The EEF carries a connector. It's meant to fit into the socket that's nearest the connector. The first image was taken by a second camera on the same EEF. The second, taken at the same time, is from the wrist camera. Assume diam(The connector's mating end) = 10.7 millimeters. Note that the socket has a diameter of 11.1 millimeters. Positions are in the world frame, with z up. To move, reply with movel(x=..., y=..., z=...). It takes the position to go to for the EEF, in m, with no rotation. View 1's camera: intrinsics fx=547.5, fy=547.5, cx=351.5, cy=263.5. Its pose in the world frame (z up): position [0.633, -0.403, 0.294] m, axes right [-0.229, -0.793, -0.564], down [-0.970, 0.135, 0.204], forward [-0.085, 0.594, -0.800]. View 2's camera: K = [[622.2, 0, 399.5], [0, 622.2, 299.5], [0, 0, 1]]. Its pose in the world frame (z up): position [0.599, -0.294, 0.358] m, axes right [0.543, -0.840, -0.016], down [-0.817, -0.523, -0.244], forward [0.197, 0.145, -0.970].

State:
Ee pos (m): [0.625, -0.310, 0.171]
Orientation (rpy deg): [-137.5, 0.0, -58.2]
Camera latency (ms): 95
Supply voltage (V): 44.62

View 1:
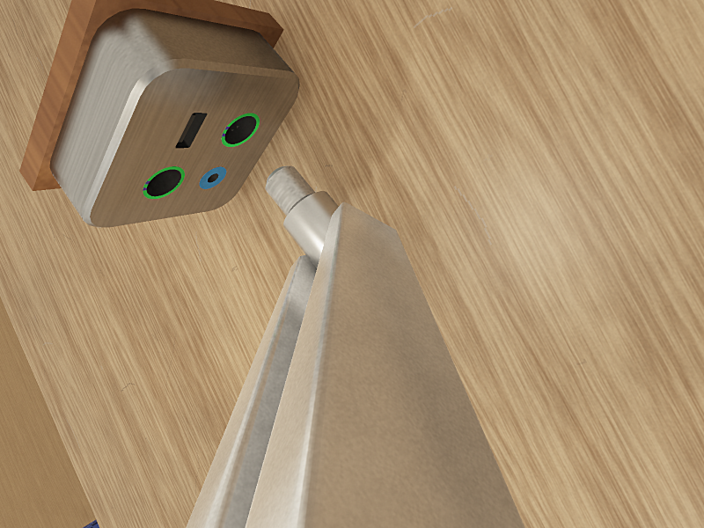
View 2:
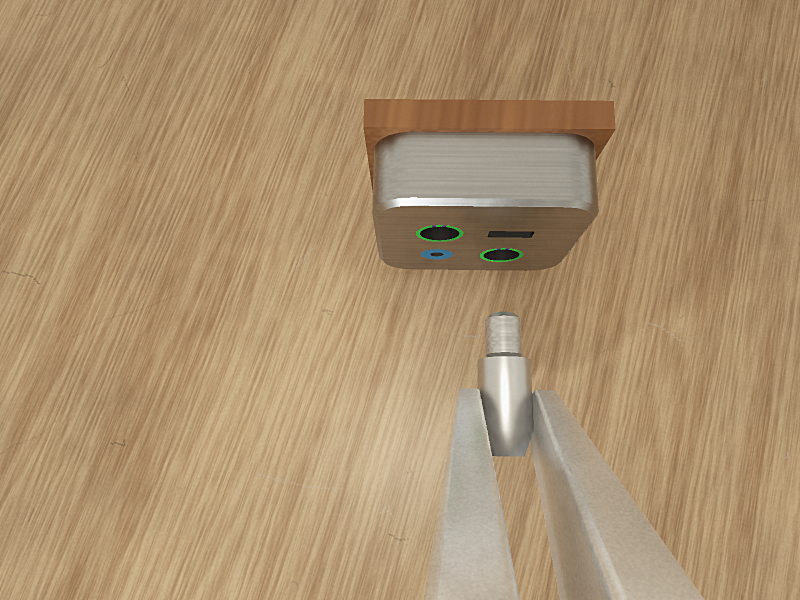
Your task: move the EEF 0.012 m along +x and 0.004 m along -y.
movel(x=0.637, y=-0.314, z=0.171)
